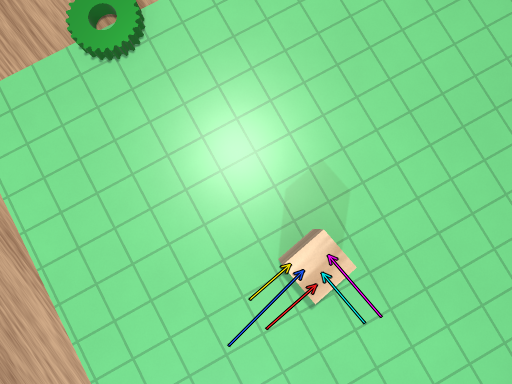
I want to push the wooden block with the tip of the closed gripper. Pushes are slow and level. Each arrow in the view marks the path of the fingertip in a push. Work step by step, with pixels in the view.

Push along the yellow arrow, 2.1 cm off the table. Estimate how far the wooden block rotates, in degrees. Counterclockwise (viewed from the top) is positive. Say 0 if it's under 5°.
Center of mass: (314, 262)
Path: (250, 299) to (290, 264)
Looking along the push, its line passes 0.8 cm left of the center of mass.
Pushing on the left turns it clockwise.
Answer: -21
